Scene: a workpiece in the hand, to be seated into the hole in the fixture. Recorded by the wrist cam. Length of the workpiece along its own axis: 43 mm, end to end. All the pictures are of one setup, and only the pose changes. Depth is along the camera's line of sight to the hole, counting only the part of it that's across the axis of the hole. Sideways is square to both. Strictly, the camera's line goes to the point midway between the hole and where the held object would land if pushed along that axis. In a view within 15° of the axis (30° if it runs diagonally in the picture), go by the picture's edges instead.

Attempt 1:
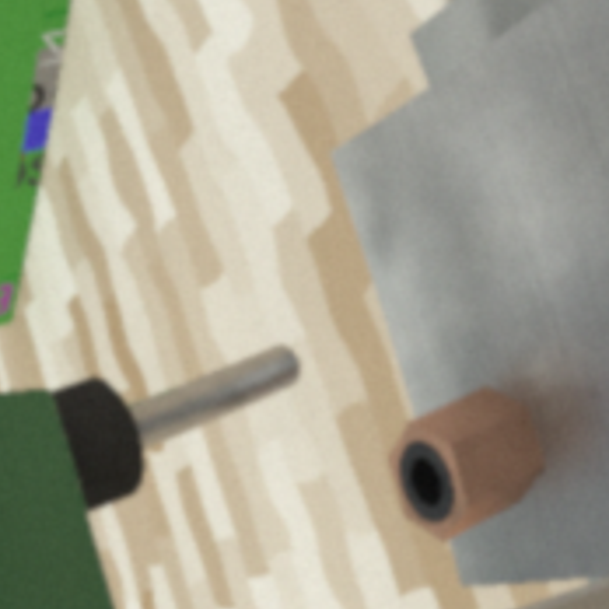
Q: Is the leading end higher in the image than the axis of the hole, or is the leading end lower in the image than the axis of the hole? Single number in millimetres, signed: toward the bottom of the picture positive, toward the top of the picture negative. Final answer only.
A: -14
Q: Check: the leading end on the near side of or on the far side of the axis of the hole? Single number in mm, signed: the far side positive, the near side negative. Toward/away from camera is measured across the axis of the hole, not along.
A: 9
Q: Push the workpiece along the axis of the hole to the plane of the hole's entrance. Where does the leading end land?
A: [321, 351]

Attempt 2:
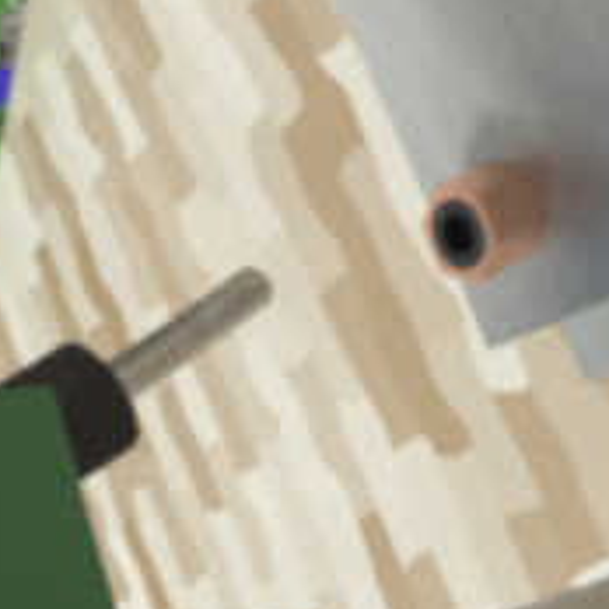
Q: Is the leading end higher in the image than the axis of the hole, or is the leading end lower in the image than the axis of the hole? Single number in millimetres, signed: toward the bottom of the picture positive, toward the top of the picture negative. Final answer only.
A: -4
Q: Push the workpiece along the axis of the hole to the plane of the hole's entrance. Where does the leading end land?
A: [449, 198]
